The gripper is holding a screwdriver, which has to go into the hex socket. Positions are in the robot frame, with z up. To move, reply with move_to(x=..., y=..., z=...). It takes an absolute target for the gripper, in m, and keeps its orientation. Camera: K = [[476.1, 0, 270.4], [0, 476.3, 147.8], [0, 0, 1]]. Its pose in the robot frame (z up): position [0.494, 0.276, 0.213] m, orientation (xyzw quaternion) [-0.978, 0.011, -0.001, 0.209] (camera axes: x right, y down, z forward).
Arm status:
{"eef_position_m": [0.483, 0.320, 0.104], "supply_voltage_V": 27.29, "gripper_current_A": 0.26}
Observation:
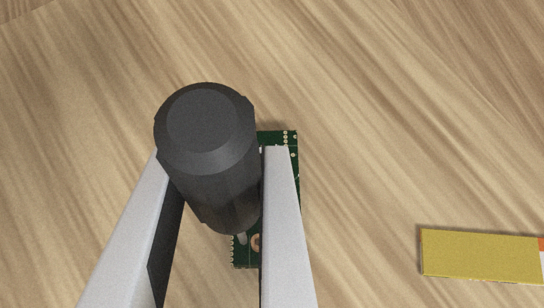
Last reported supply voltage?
27.29 V
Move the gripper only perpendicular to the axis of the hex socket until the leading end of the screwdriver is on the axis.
move_to(x=0.489, y=0.321, z=0.104)
